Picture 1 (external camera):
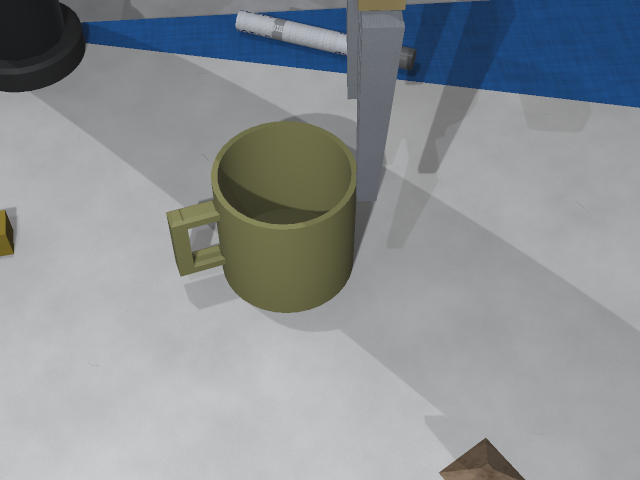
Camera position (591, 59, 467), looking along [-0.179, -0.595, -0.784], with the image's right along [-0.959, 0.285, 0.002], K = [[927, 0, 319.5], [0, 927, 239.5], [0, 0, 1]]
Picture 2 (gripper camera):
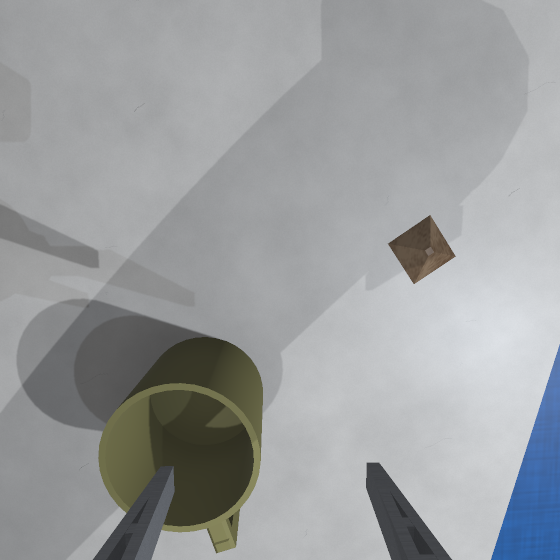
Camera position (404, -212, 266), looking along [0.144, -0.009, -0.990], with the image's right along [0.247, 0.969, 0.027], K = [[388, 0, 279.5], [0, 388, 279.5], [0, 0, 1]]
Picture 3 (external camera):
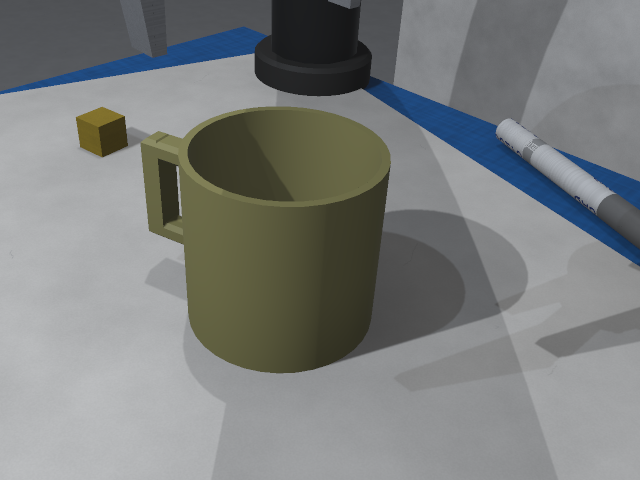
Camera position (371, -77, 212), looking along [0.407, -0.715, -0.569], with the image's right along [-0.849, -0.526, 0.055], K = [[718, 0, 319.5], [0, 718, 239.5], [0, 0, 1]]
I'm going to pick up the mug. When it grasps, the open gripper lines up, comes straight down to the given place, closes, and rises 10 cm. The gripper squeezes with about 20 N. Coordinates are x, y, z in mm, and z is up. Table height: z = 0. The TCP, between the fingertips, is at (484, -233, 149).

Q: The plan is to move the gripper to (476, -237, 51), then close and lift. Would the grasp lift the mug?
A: No.

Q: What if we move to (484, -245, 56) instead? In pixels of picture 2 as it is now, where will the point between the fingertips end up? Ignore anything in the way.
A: (248, 376)

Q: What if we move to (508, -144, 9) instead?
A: (403, 346)
